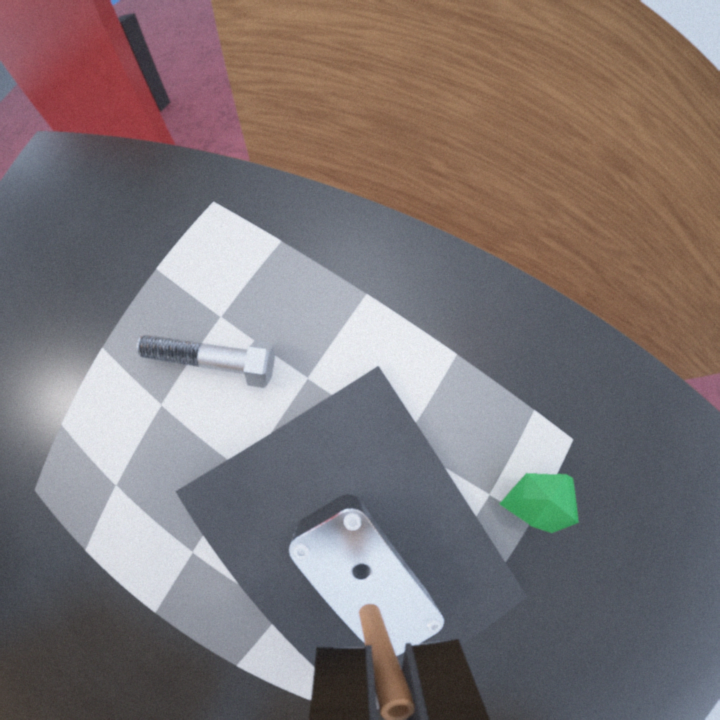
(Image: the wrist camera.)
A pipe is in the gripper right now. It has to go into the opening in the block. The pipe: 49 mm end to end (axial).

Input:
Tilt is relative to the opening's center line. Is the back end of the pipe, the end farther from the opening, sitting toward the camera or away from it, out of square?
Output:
Toward the camera

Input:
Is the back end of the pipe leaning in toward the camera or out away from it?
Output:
toward

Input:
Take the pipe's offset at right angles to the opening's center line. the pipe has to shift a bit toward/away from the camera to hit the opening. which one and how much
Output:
toward, 2.9 mm

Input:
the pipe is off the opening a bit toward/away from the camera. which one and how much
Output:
away, 2.9 mm
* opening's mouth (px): (361, 572)
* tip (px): (369, 612)
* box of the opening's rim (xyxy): [351, 564, 371, 580]
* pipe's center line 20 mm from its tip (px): (378, 643)
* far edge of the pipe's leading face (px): (371, 620)
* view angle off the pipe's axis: 30 degrees
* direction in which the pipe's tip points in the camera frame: [-0.09, 0.25, 0.96]
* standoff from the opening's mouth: 26.4 mm
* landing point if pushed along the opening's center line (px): (362, 578)
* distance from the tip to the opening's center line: 2.9 mm
